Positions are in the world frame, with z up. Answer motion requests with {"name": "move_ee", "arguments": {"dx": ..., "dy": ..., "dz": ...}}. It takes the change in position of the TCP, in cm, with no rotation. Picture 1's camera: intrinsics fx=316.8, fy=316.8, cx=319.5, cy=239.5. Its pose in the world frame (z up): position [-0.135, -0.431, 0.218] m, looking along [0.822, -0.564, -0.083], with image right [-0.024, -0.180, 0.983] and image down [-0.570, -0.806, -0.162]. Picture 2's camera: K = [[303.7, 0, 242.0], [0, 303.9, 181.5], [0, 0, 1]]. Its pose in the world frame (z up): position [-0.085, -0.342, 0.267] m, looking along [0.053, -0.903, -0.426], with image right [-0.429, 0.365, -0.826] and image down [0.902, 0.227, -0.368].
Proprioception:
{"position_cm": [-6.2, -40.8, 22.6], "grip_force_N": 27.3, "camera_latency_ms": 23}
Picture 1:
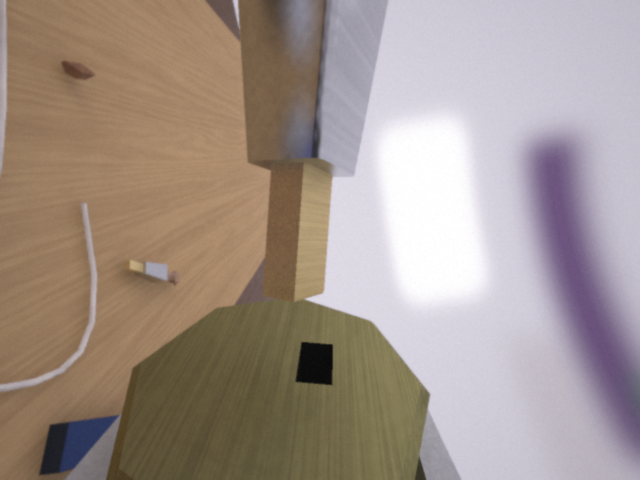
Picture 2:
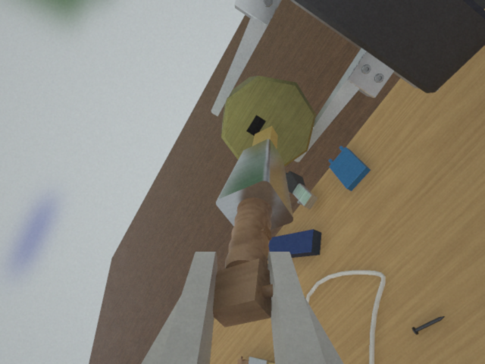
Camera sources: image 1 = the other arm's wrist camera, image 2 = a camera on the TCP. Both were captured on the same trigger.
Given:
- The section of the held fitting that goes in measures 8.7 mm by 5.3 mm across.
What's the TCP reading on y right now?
-40.8 cm
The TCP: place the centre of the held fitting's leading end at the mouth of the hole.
{"name": "move_ee", "arguments": {"dx": -0.3, "dy": -1.3, "dz": 0.1}}
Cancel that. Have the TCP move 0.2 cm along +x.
{"name": "move_ee", "arguments": {"dx": 0.2, "dy": 0.0, "dz": 0.0}}
